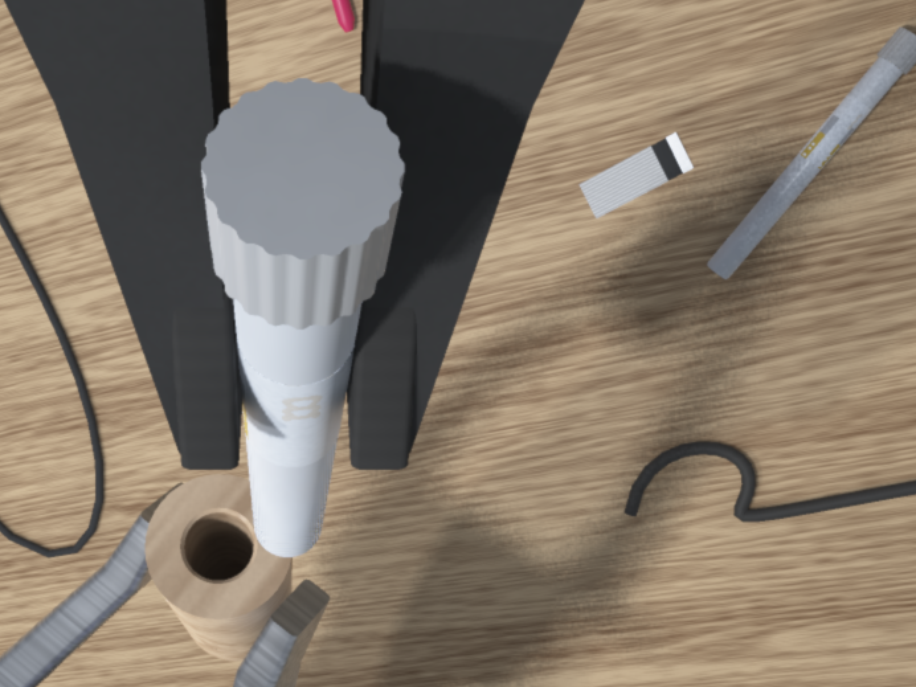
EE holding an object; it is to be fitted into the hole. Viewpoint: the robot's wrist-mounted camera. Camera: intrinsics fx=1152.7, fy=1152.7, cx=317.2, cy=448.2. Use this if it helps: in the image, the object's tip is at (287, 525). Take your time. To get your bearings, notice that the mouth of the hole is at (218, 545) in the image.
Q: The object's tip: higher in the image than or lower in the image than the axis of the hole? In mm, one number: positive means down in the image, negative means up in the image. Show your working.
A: Leading end at (287, 525), hole at (218, 545)
Gap along the axis ≈ 9.4 mm
Pushed straight in, it lands at (288, 538)
Its miss has a component of 7.8 px up in the image
Scale that way ≈ 6.49 px/mm
Offset = 7.8 / 6.49 = 1.2 mm
Answer: -1.2
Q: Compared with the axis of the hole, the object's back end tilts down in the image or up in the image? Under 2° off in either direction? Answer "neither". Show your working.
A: Leading end at (287, 525)
50 mm back along its center line: (292, 420)
If it were straight, that would be at (287, 423)
The difference has a component of 3.0 px up in the image
At about 9.33 px/mm, that's 3.0 / 9.33 = 0.3 mm
Its back end leans asin(0.3 / 50) = 0° that way
Answer: neither
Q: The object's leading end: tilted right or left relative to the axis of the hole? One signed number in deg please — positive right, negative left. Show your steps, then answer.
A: Leading end at (287, 525)
50 mm back along its center line: (292, 420)
If it were straight, that would be at (287, 423)
The difference has a component of 4.9 px right
At about 9.76 px/mm, that's 4.9 / 9.76 = 0.5 mm
Its back end leans asin(0.5 / 50) = 1° that way, so its leading end points left
Answer: -1
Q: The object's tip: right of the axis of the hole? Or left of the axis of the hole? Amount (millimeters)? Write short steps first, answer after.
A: Leading end at (287, 525), hole at (218, 545)
Gap along the axis ≈ 9.4 mm
Pushed straight in, it lands at (288, 538)
Its miss has a component of 69.1 px right
Scale that way ≈ 6.6 px/mm
Offset = 69.1 / 6.6 = 10.5 mm
Answer: right, 10.5 mm
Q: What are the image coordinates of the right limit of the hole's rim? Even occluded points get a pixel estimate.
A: (253, 545)
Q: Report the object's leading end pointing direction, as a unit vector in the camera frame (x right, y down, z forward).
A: [-0.03, 0.28, 0.96]
